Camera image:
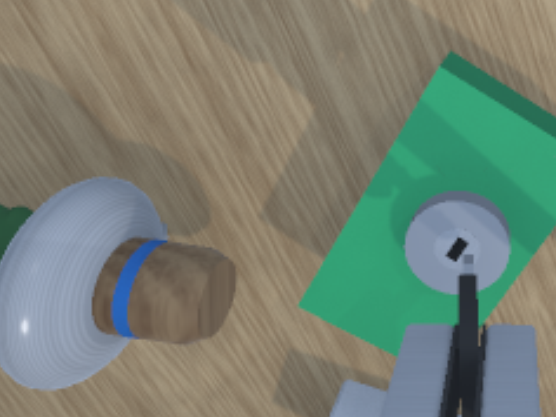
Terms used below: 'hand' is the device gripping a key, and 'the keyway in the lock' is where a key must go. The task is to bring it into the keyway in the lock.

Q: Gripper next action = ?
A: Swing the key's tail end 6° left and 2° to the near side, pivoting on its leading end. Roll it 33° clockwise, as seen from its tail end. Shift the key 0.31 cm left and 0.14 cm to the far side. Then guide it straight in.
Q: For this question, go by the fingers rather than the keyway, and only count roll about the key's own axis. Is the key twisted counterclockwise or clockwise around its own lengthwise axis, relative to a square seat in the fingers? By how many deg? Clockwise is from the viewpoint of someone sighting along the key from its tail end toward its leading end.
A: 0°
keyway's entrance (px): (457, 249)
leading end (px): (467, 257)
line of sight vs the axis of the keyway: 29°
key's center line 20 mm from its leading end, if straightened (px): (460, 302)
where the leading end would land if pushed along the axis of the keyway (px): (469, 246)
